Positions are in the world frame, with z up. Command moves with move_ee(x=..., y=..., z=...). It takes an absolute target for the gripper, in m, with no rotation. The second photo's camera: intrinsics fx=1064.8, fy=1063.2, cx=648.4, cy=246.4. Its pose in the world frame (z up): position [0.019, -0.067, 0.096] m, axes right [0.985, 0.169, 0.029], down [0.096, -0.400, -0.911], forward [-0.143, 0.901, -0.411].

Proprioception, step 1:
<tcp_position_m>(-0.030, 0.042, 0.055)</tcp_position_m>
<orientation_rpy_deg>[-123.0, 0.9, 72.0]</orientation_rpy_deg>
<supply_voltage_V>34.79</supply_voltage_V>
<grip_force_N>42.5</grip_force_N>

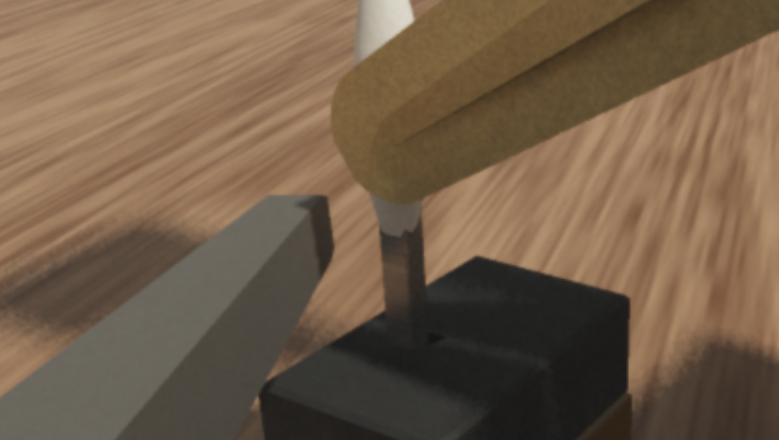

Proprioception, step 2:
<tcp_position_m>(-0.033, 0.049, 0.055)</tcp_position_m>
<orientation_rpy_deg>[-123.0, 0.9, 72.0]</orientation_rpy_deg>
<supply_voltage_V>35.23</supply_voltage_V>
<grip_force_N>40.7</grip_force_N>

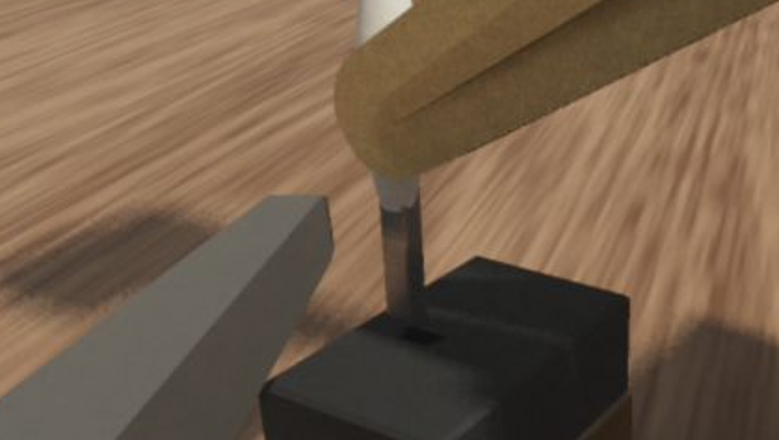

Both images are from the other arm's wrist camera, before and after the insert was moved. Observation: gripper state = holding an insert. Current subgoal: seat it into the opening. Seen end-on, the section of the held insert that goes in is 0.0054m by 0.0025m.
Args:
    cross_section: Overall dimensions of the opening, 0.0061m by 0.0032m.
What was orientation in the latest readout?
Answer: [-123.0, 0.9, 72.0]
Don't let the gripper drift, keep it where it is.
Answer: move_ee(x=-0.033, y=0.049, z=0.055)
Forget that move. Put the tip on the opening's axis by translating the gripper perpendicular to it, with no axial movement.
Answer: move_ee(x=-0.031, y=0.049, z=0.055)
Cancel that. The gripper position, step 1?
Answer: (-0.030, 0.042, 0.055)
